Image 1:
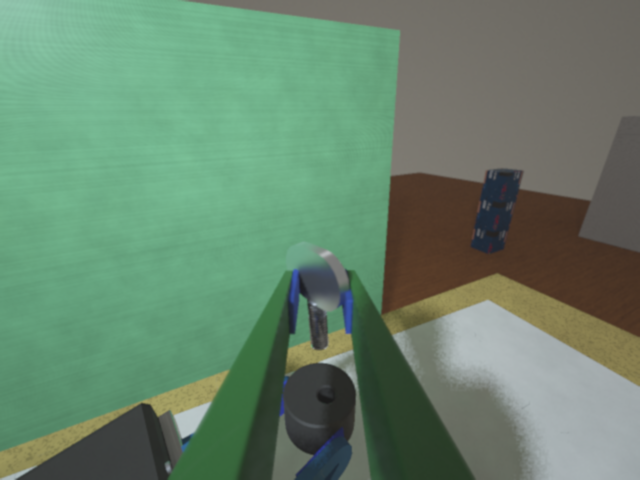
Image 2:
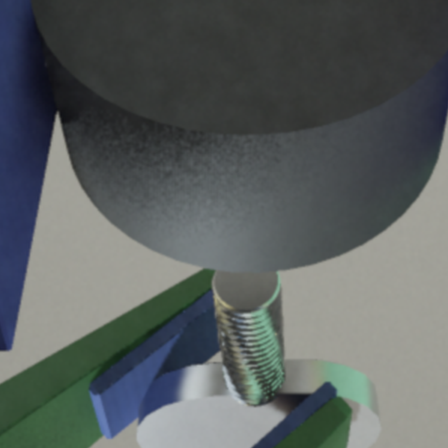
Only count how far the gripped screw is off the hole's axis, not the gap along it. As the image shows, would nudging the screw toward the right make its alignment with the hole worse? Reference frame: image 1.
No
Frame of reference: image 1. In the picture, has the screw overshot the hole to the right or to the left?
It has overshot to the left.
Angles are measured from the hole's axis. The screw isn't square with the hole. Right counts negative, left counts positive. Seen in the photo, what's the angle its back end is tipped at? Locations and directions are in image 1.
2.8°
